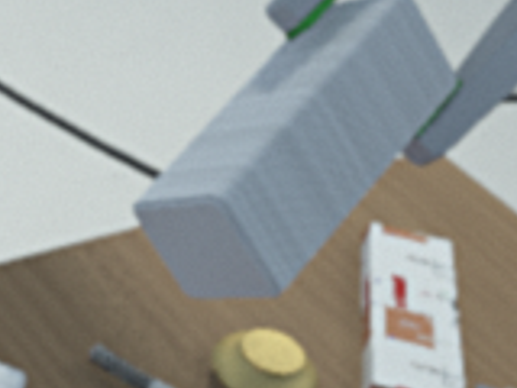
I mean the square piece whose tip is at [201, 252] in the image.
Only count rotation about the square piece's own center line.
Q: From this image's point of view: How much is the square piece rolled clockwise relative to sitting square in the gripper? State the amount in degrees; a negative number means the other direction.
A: 19

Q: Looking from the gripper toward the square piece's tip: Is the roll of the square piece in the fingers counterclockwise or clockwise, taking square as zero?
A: counterclockwise

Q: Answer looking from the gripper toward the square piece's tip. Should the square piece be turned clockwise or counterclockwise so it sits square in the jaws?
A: clockwise

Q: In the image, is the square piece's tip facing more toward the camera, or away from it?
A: toward

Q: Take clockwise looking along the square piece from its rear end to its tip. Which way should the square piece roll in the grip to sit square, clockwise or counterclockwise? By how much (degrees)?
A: 19° clockwise
